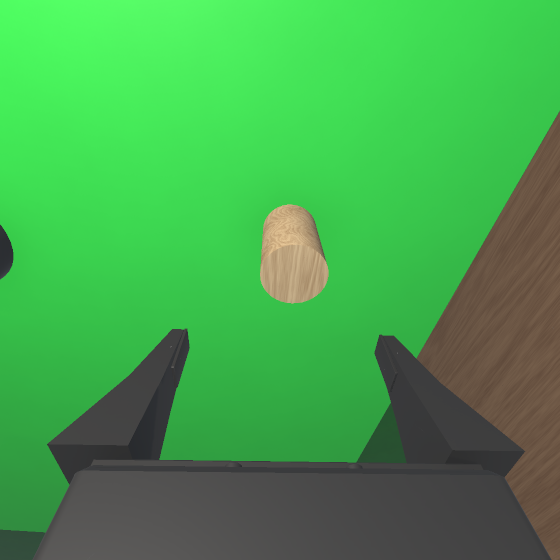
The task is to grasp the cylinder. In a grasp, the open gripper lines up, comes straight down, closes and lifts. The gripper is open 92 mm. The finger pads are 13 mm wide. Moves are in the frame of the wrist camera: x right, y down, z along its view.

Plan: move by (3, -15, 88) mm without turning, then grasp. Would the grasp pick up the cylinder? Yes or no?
No

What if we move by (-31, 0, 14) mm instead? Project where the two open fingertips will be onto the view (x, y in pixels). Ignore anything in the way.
(137, 333) and (311, 338)

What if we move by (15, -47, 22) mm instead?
(227, 245) and (391, 252)
